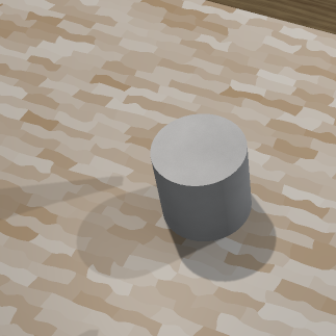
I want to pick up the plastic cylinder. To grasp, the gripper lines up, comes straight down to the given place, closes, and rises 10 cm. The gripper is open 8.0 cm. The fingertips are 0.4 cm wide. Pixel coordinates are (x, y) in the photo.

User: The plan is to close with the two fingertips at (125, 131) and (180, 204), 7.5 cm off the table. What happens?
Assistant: The fingers miss it, and close on air.
